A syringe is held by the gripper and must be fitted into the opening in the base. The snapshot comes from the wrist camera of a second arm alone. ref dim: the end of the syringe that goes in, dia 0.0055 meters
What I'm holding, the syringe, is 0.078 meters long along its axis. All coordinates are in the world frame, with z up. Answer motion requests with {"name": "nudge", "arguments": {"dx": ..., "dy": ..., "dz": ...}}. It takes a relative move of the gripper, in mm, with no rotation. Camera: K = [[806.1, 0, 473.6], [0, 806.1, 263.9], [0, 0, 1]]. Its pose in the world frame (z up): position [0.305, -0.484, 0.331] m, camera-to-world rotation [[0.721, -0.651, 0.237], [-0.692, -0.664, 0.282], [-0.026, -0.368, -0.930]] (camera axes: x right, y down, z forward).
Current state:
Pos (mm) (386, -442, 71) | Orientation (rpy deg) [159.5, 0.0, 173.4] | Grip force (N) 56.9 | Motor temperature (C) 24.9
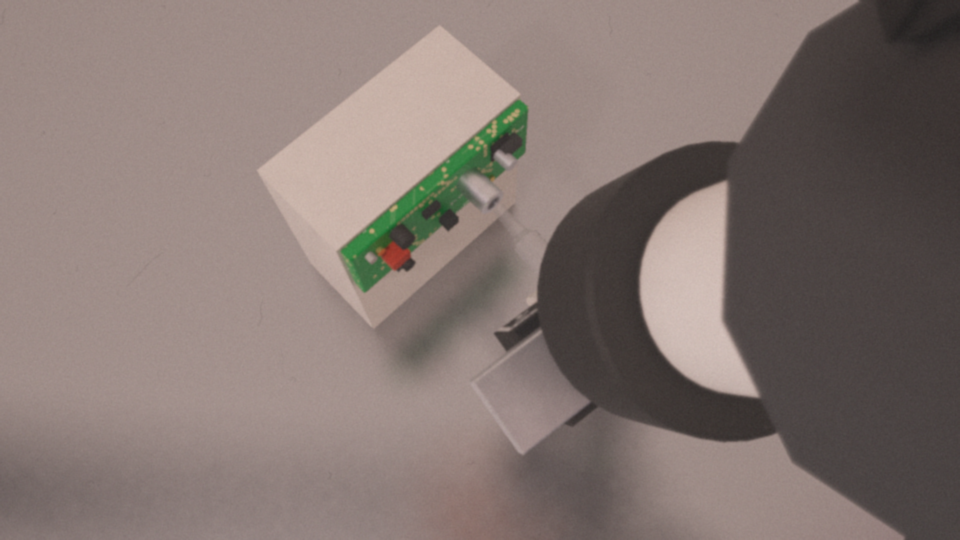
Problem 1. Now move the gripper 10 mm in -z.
{"name": "nudge", "arguments": {"dx": 0, "dy": 0, "dz": -10}}

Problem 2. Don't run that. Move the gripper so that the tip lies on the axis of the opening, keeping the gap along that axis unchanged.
{"name": "nudge", "arguments": {"dx": 0, "dy": 0, "dz": 0}}
